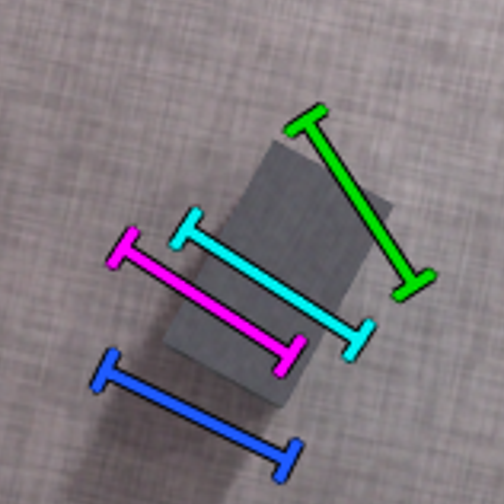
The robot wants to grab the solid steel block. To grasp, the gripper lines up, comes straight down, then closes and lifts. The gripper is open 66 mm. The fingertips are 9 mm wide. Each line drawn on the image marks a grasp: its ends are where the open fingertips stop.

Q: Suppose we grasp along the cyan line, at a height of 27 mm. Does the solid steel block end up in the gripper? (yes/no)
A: yes
